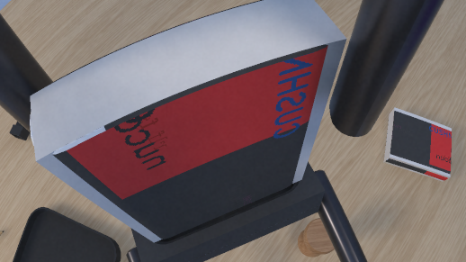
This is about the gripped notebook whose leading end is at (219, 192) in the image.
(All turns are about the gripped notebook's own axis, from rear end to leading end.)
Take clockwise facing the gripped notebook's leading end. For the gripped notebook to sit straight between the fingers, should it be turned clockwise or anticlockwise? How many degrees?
23.2° anticlockwise
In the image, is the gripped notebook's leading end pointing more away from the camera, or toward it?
away
